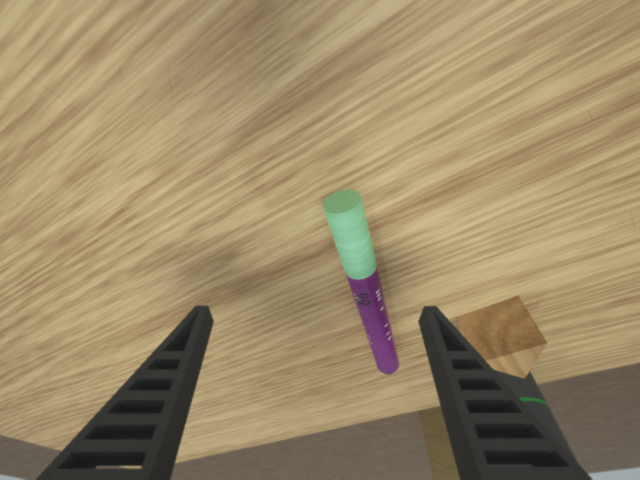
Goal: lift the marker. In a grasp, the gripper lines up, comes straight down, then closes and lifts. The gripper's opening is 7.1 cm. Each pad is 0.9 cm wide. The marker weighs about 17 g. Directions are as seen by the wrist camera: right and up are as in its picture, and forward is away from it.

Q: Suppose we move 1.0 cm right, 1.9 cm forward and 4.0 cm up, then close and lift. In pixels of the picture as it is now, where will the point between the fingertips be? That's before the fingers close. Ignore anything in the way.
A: (341, 202)

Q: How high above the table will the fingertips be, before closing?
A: 1.1 cm

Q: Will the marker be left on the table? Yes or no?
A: Yes

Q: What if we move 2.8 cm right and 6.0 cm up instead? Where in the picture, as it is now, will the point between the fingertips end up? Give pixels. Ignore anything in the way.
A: (397, 135)

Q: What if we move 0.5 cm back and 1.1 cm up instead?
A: (316, 284)
